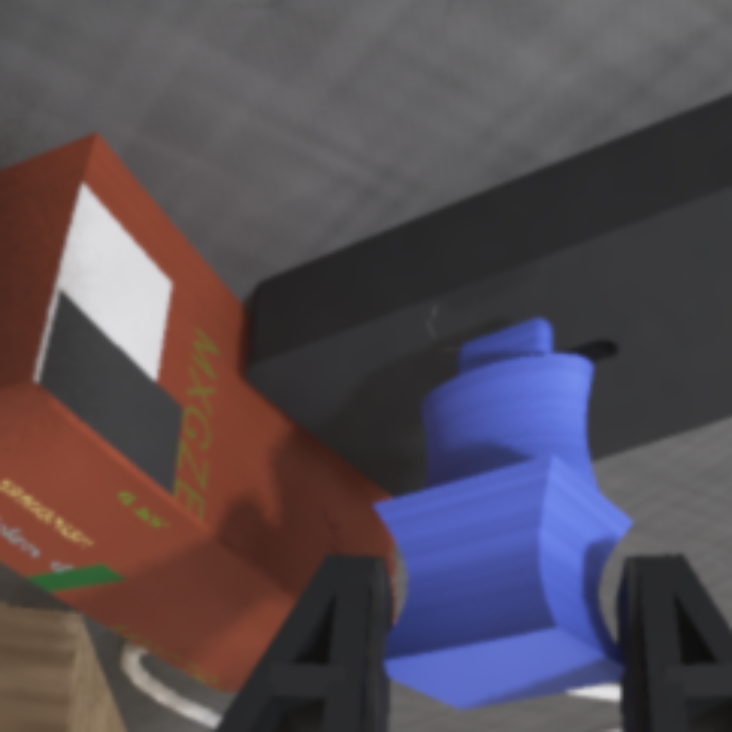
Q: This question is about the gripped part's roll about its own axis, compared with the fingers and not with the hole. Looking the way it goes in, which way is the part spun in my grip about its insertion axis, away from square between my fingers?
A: Counterclockwise
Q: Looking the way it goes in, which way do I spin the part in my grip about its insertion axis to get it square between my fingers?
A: Clockwise
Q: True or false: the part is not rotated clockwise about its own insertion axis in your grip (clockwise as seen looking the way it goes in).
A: True
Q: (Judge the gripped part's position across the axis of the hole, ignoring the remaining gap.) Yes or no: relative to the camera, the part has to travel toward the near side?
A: No
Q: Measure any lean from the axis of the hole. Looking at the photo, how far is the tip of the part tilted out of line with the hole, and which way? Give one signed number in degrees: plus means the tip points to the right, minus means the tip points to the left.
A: 4°
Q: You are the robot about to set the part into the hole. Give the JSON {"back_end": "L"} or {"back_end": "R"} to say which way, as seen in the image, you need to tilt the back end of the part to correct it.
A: {"back_end": "R"}
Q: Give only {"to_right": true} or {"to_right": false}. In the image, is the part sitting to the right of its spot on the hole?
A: {"to_right": false}
